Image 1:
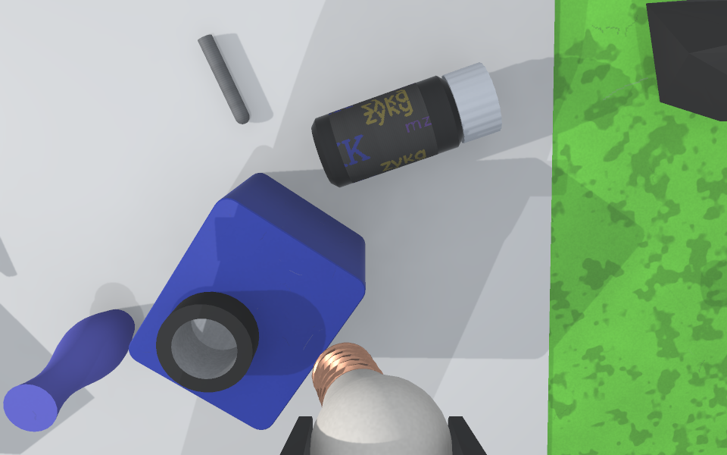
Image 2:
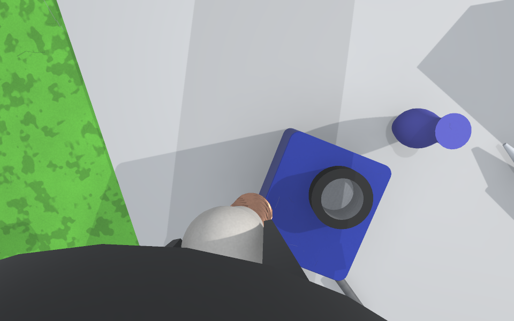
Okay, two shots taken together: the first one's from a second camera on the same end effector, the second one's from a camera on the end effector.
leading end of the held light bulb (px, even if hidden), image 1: (343, 371)
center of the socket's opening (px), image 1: (204, 349)
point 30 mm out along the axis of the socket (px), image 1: (163, 414)
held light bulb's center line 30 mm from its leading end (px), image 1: (373, 433)
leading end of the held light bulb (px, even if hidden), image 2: (252, 211)
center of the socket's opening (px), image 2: (342, 199)
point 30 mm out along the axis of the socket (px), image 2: (361, 218)
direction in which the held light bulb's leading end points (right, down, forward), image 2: [0.24, -0.23, 0.94]
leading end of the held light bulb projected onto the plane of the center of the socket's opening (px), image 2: (253, 208)
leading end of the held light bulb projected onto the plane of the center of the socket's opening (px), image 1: (343, 362)

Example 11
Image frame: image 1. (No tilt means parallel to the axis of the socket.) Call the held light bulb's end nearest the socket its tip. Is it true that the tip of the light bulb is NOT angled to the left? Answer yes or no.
no

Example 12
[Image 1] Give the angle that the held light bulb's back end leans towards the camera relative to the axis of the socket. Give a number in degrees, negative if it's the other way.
+8

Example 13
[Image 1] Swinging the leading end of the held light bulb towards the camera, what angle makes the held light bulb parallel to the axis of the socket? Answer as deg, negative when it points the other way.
+8

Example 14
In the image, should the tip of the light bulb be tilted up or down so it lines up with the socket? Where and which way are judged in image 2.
down

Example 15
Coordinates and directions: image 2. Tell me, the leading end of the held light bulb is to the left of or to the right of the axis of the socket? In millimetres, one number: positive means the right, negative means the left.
-37.4

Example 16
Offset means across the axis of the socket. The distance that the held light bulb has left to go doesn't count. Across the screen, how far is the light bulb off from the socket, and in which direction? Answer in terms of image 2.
37.4 mm to the left
